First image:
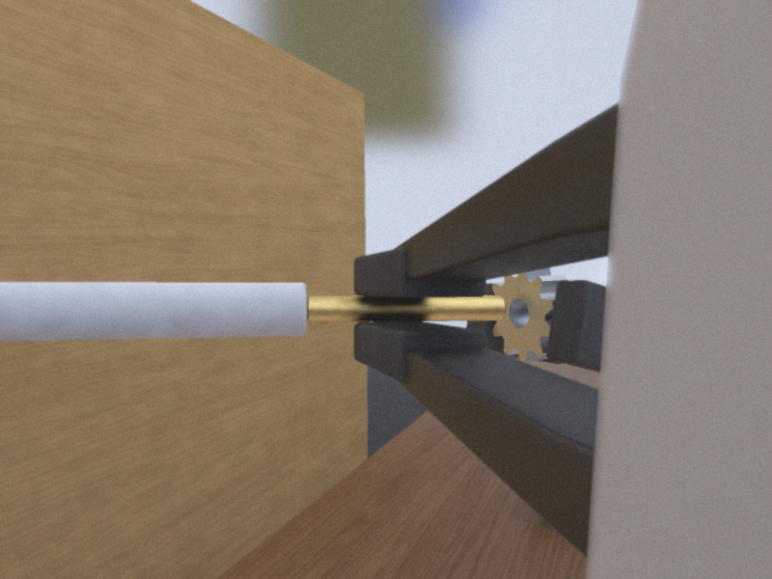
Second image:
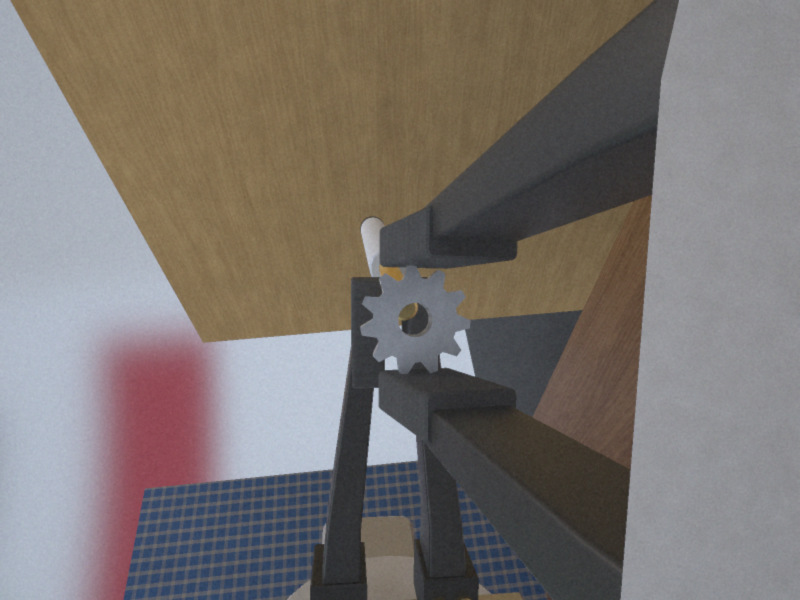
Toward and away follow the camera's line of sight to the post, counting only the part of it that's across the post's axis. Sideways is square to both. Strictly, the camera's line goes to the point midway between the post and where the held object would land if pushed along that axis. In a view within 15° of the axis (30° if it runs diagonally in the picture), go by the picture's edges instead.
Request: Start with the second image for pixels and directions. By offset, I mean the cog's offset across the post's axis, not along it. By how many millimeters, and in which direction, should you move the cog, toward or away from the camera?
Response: 2 mm toward the camera

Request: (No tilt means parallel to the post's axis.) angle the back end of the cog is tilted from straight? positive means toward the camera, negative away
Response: +15°

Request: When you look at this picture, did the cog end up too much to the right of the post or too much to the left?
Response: right

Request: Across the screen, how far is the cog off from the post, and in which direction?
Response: 1 mm to the right

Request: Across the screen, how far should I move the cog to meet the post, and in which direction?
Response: 1 mm to the left
